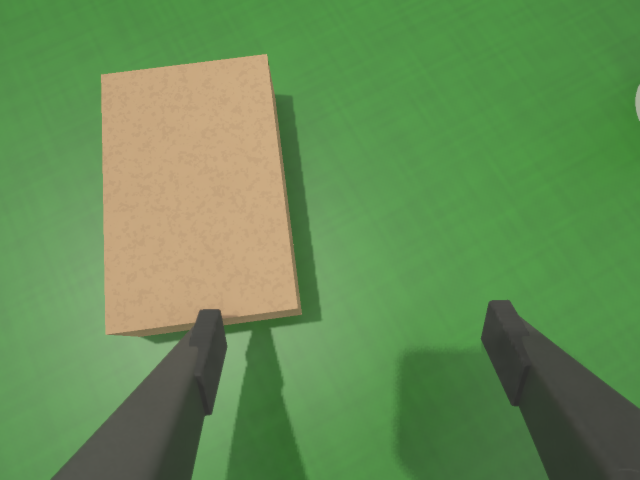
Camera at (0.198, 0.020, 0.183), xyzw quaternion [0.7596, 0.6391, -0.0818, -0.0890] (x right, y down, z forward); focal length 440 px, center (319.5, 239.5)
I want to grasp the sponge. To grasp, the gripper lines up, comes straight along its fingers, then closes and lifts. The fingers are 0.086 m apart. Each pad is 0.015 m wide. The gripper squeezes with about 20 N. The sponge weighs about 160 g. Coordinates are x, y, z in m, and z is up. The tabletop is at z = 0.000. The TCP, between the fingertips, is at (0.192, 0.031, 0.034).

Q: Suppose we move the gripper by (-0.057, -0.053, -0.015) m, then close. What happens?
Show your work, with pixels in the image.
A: Open fingertips: (80, 206) and (300, 199)
Their height above the table: 0.020 m
Way in: clear.
The fingers overlap it by 0.020 m from their tips.
Width at the pads: 0.068 m
Once gripped, the pads press on it head-on.
Weight: about 160 g
Center of mass: (202, 196)
The pads can hold that.
Answer: It's held firmly, and lifts cleanly.

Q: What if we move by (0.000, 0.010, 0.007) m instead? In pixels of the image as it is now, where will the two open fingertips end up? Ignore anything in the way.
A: (252, 321) and (523, 313)
